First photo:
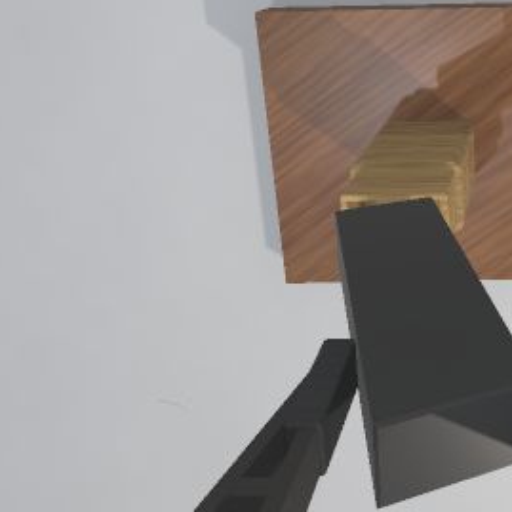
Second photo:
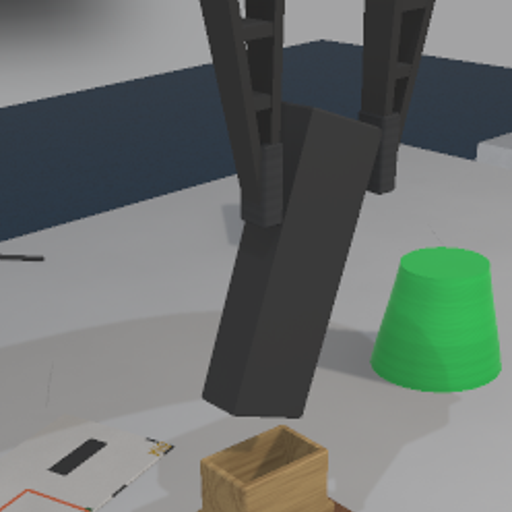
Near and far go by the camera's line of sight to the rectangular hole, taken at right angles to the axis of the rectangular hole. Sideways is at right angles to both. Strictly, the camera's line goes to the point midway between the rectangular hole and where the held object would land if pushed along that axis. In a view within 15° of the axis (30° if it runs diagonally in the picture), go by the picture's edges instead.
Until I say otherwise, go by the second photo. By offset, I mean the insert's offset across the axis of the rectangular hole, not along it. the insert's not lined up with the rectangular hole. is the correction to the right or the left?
to the right
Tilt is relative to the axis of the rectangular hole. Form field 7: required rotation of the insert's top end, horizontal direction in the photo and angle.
Left, 15°
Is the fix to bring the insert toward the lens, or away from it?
Toward the lens, 4.3 mm.
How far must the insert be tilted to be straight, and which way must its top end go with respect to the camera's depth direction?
16 degrees, top end toward the camera
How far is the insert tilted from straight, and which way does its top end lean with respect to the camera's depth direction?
16 degrees, top end away from the camera
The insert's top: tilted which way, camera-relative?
Away from the camera.
